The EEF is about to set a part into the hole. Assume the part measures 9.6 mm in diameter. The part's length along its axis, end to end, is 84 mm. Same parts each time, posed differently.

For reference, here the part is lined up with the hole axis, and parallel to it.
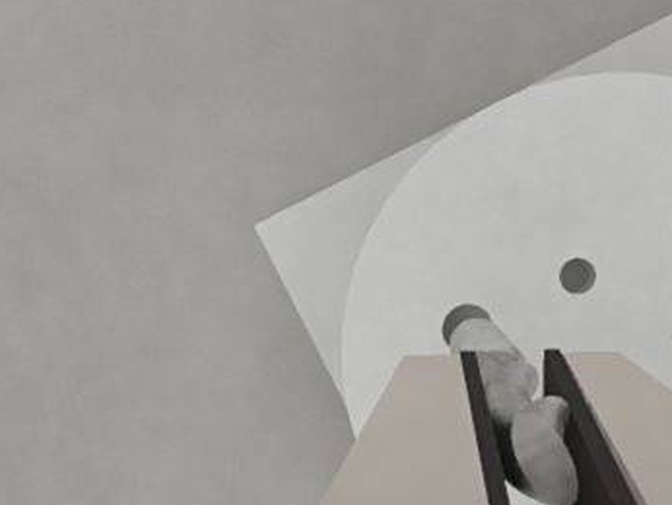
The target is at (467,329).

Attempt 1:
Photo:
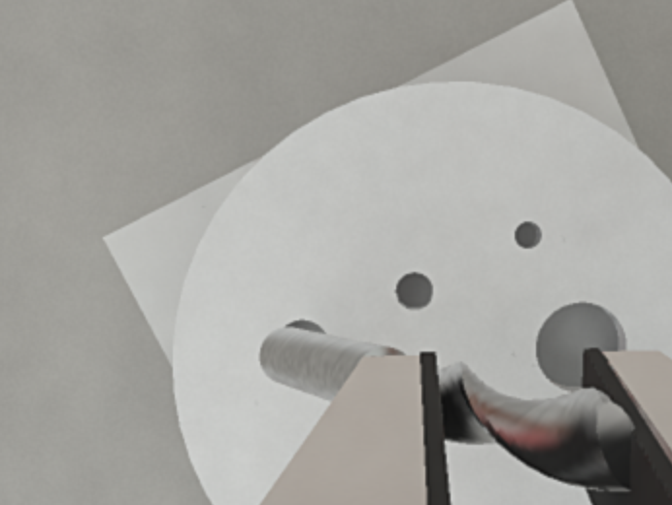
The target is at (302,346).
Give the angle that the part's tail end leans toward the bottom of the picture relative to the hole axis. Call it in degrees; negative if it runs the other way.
-1

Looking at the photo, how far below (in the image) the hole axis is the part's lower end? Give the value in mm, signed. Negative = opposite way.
-2

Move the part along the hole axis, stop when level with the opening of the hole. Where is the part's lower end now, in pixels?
(301,338)

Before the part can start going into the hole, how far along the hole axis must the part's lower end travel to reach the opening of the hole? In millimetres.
Unclear from nearly end-on: about 16 to 36 mm. A look from the side would settle it.

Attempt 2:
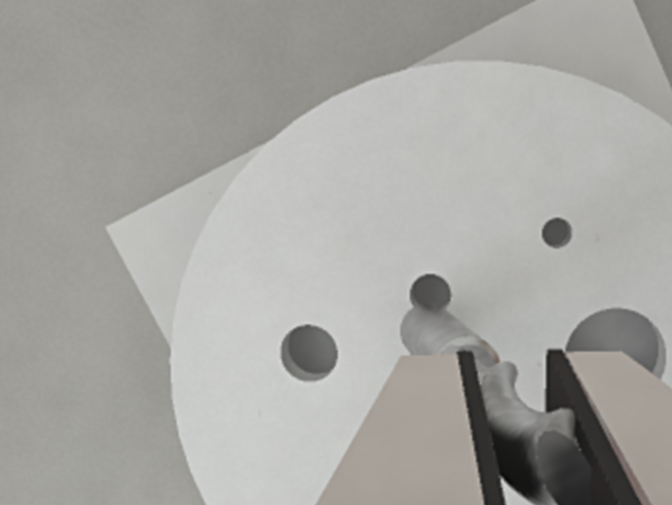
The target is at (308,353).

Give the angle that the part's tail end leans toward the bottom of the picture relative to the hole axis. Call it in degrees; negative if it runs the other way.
0

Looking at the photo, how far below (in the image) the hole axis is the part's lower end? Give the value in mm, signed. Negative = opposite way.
-5

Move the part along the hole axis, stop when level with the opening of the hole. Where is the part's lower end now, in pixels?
(427,326)

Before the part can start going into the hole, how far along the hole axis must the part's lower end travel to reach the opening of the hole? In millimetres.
Unclear from nearly end-on: about 0 to 13 mm. A look from the side would settle it.

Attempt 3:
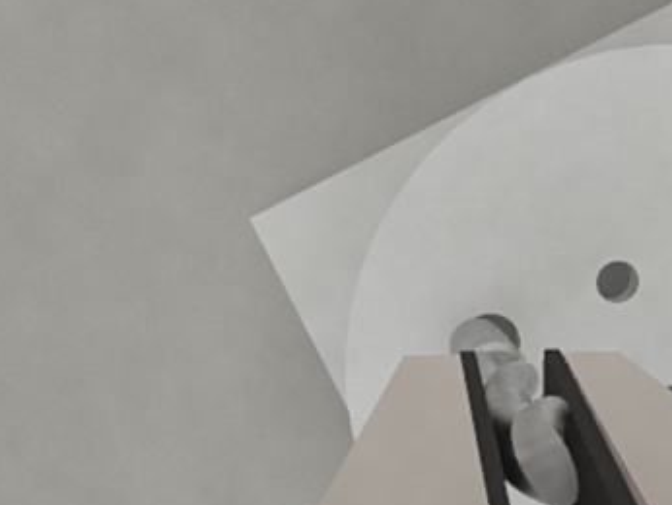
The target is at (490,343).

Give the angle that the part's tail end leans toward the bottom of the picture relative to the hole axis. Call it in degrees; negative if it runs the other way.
-2

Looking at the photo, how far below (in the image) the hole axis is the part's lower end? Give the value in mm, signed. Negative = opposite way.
0

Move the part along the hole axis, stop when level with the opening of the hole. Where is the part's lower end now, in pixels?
(476,344)

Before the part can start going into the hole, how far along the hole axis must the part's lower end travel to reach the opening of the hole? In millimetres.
Unclear from nearly end-on: about 0 to 10 mm. A look from the side would settle it.

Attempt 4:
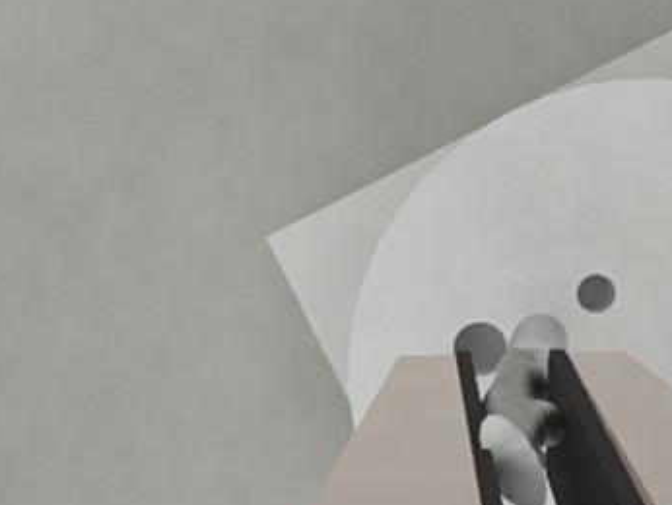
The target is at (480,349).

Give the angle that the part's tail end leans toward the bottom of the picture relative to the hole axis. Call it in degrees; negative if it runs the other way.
1

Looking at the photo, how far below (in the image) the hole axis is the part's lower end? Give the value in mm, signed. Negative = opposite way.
-4

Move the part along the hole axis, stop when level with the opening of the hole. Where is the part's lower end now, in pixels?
(533,329)

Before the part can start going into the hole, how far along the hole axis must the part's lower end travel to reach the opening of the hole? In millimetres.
Unclear from nearly end-on: about 8 to 27 mm. A look from the side would settle it.

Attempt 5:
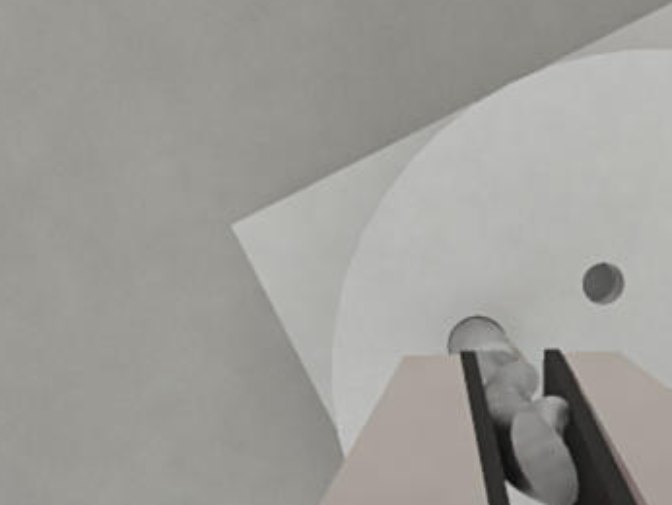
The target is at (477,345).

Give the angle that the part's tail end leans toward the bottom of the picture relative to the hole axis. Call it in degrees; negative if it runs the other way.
0

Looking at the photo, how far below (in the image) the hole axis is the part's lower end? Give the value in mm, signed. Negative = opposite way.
0

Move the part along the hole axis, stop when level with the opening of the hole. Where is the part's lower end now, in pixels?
(476,344)

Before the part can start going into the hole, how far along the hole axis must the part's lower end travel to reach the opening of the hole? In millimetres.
Unclear from nearly end-on: about 0 to 9 mm. A look from the side would settle it.
